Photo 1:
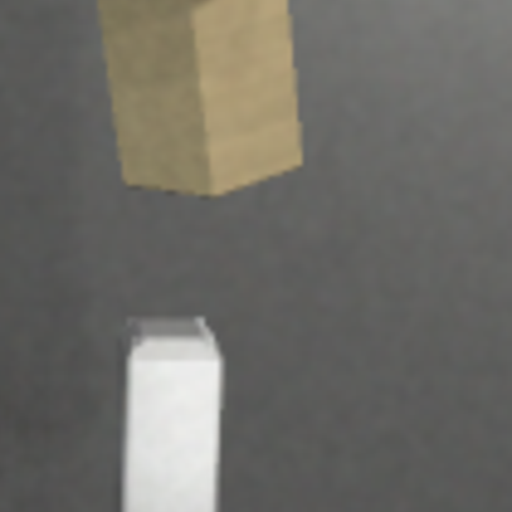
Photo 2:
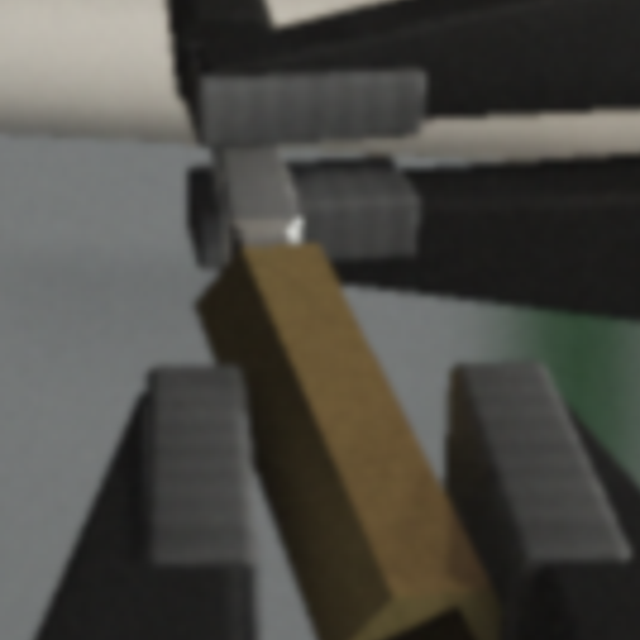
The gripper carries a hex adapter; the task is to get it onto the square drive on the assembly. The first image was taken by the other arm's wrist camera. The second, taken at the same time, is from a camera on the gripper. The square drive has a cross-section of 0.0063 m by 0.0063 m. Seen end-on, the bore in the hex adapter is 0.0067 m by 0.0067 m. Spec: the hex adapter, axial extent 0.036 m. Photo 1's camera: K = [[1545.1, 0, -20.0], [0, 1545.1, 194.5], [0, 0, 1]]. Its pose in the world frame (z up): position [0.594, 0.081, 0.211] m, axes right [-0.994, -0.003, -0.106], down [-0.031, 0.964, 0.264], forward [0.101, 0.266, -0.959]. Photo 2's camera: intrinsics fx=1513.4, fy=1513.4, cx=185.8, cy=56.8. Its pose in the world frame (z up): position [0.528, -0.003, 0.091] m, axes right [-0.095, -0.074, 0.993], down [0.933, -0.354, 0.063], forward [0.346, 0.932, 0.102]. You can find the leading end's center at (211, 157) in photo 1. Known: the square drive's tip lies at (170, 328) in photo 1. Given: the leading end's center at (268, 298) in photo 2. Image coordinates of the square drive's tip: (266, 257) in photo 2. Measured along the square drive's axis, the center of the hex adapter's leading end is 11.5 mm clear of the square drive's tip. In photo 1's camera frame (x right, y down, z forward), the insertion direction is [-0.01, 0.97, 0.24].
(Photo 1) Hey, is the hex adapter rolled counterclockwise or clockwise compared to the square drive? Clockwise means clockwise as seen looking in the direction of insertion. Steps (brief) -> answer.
Across its leading end, its midline runs from (129, 186) to (290, 130)
Matched to the square drive, that would run from (119, 172) to (304, 142)
So it's rolled about 23° counterclockwise
Final answer: counterclockwise
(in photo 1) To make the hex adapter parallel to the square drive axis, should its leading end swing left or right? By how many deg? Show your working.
Leading end at (211, 157)
10 mm back along its center line: (194, 13)
If it were straight, that would be at (218, 5)
The difference has a component of 23.1 px left
At about 15.87 px/mm, that's 23.1 / 15.87 = 1.5 mm
Its rear end leans asin(1.5 / 10) = 9° that way, so its leading end points right
Final answer: left, 9 deg
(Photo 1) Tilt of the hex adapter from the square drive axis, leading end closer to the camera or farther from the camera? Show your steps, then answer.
If it were straight, the hex adapter would be seen about 78° from end-on
It's seen about 66° from end-on
Its rear end leans 78 - 66 = 12° closer to the camera, so its leading end points farther from the camera
Final answer: farther
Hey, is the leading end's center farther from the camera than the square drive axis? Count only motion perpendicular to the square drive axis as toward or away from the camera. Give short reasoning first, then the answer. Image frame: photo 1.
Photo 1: leading end at (211, 157), square drive at (170, 328)
Photo 2: leading end at (268, 298), square drive at (266, 257)
Let g be the gap along the axis, d the offset away from photo 1's camera, and s the offset to the right in photo 1
s ≈ 2.3 mm
In photo 1 it looks 11.3 mm out along the axis: 0.95 g + 0.32 d = 11.3
In photo 2 it looks -0.5 mm across the axis (right is positive): -0.95 d + 0.32 s = -0.5
Solving: g = 11.5 mm, d = 1.3 mm
Final answer: yes
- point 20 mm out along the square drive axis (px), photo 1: (181, 31)
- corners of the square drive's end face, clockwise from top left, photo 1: (127, 316), (204, 316), (214, 341), (134, 341)
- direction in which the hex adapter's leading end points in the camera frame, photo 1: [0.17, 0.90, 0.41]
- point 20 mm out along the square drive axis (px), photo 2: (291, 379)
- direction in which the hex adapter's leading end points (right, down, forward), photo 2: [-0.23, -0.50, 0.84]
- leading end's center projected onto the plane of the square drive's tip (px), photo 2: (255, 233)
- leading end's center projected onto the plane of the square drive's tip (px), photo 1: (204, 324)
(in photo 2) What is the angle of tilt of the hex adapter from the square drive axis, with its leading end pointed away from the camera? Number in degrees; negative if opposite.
-12
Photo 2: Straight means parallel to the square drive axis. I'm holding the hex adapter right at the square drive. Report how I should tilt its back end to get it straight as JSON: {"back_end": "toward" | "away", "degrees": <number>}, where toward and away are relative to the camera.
{"back_end": "toward", "degrees": 12}
